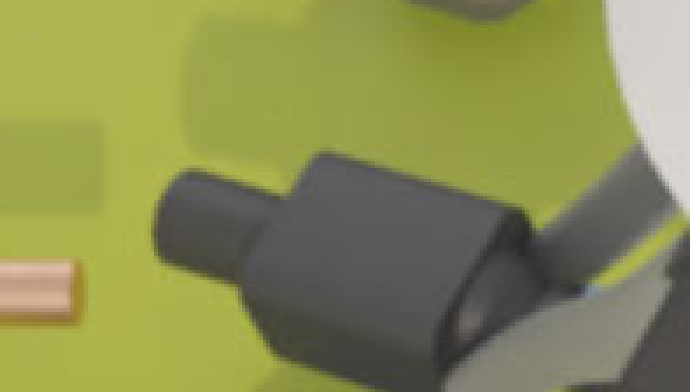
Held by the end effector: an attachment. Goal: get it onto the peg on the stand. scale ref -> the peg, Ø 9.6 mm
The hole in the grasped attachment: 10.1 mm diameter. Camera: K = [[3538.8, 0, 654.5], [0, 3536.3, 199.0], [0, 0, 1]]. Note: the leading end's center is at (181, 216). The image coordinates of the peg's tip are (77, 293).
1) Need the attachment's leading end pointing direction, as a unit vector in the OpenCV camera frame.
[-0.86, -0.25, 0.45]
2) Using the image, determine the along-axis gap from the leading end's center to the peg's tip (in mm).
13.8
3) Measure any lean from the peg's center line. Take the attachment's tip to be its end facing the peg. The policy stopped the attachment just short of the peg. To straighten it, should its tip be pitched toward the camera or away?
Its tip should be pitched toward the camera.
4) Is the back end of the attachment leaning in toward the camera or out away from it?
toward
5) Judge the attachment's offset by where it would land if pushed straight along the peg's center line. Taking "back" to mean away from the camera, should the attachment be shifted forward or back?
forward
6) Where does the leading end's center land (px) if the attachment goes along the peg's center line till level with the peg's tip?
(85, 216)
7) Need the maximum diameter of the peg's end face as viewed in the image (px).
69
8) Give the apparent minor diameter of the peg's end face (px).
17
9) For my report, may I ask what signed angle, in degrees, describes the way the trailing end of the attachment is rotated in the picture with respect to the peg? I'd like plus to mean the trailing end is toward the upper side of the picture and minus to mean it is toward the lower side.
-15°
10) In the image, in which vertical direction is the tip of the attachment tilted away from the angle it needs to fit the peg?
Up
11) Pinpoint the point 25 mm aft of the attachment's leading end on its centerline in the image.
(327, 262)
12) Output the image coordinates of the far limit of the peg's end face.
(86, 292)
